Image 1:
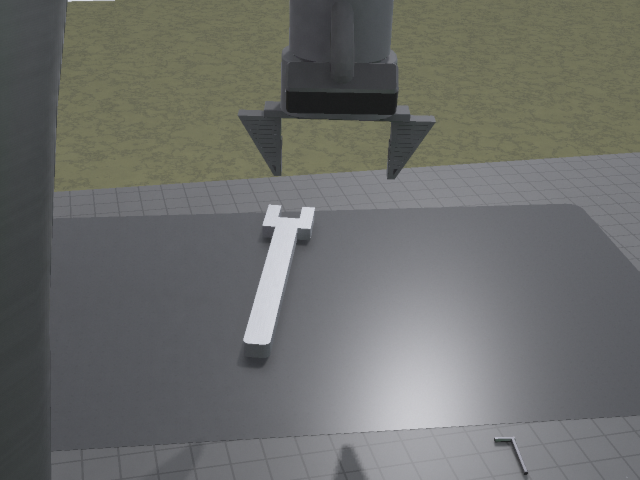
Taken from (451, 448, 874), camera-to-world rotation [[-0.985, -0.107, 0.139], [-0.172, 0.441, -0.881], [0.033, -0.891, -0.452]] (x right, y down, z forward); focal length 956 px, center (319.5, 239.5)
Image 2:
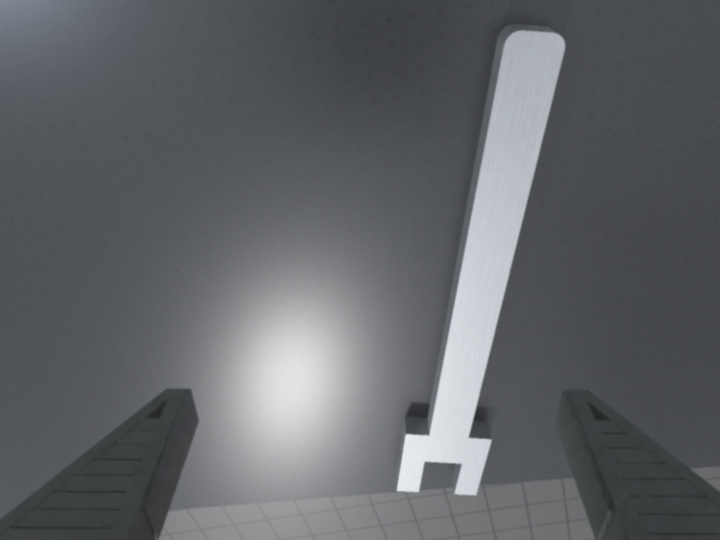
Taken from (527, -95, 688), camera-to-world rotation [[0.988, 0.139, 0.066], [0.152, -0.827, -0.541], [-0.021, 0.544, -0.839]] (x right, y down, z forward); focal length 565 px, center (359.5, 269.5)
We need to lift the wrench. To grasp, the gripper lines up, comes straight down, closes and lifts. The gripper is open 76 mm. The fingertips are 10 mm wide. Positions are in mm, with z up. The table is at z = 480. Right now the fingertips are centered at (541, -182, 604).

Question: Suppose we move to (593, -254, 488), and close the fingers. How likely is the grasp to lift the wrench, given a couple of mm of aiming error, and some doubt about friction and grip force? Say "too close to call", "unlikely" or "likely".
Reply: likely

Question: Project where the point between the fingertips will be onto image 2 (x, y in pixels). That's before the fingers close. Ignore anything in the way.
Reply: (459, 339)

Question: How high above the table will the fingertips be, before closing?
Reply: 8 mm

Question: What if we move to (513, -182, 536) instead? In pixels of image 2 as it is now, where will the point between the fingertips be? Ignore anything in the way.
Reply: (284, 228)

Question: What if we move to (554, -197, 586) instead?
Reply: (413, 398)
